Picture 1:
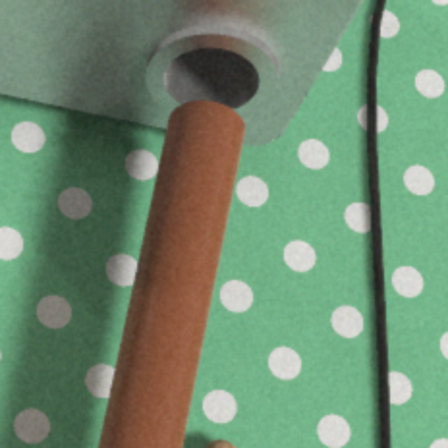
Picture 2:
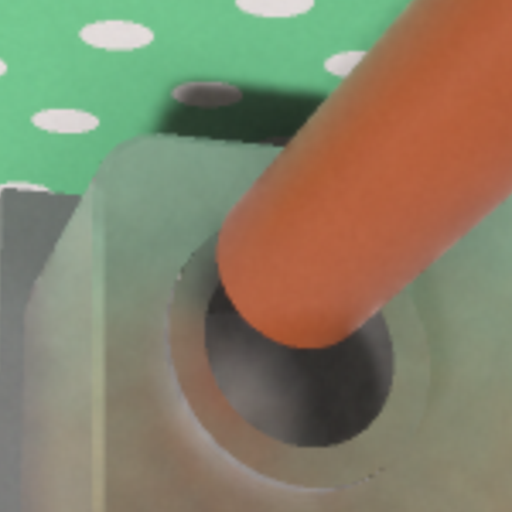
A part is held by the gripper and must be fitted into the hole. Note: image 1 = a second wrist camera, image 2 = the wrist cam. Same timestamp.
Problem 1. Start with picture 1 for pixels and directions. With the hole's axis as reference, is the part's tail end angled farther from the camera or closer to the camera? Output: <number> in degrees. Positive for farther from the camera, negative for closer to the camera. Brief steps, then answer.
Tip at (206, 125)
50 mm back along its center line: (155, 373)
If it were straight, that would be at (175, 374)
The difference has a component of 2.4 px farther from the camera
At about 2.02 px/mm, that's 2.4 / 2.02 = 1.2 mm
Its tail end leans asin(1.2 / 50) = 1° that way, so its tip points closer to the camera
Answer: 1

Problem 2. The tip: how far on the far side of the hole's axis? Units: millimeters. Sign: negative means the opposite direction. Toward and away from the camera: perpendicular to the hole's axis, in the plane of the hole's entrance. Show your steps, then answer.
Picture 1: tip at (206, 125), hole at (211, 81)
Picture 2: tip at (295, 265), hole at (299, 345)
Let g be the gap along the axis, d the offset away from picture 1's camera, and s the offset to the right in picture 1
s ≈ 0.2 mm
In picture 1 it looks 7.5 mm out along the axis: 0.79 g + 0.61 d = 7.5
In picture 2 it looks -5.0 mm across the axis (right is positive): -0.83 d - 0.56 s = -5.0
Solving: g = 4.9 mm, d = 5.9 mm
Answer: 5.9
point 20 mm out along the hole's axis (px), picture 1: (198, 179)
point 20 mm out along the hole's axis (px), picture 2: (360, 283)
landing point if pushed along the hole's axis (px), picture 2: (281, 281)
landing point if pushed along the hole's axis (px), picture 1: (209, 102)
